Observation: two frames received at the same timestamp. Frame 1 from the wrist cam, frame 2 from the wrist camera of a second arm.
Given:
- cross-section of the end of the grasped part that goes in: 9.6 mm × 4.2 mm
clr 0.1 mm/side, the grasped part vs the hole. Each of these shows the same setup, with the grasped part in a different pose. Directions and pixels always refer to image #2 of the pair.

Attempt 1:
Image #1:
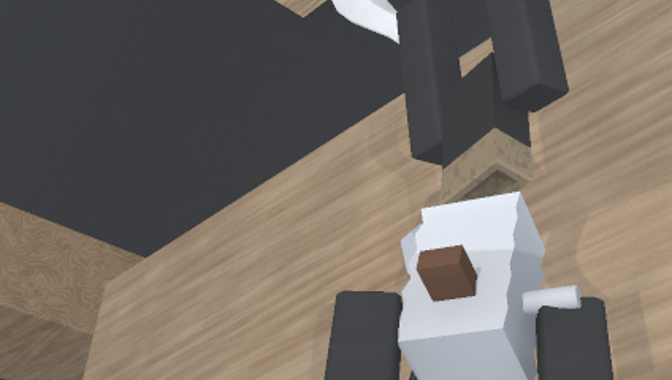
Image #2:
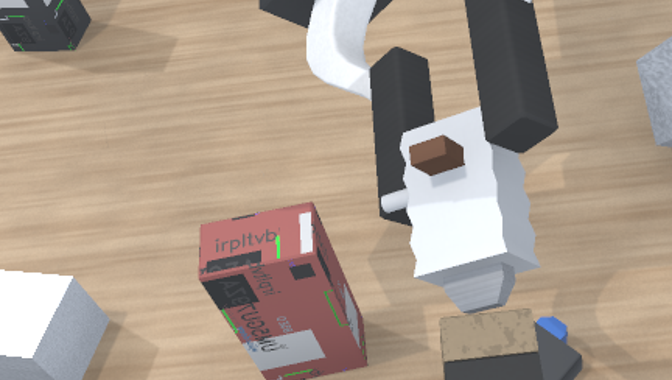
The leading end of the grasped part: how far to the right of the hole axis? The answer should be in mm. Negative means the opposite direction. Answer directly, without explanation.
0.0
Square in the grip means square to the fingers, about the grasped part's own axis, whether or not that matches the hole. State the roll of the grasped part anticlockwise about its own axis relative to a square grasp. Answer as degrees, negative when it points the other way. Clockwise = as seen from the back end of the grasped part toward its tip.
20
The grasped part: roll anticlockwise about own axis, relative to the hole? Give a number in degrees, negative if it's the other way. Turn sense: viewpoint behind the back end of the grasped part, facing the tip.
-30
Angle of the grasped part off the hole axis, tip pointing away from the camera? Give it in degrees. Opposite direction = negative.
10
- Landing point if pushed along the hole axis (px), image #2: (485, 322)
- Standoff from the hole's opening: 2.1 mm

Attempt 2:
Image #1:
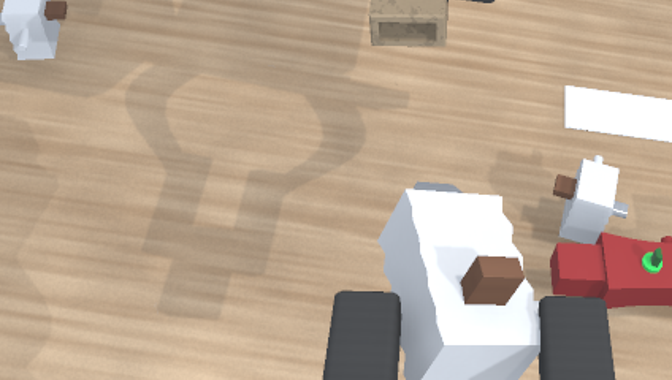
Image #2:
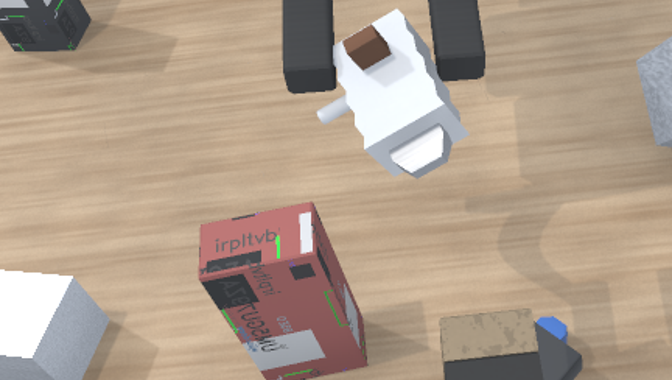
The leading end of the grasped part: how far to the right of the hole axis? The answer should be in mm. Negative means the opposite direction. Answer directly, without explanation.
-5.5
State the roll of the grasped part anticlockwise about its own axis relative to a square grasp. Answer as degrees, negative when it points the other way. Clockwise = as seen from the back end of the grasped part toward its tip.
-23
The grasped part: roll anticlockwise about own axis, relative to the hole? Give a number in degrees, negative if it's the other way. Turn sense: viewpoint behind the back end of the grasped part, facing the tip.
-23
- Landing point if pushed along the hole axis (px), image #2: (448, 337)
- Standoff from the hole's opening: 29.5 mm
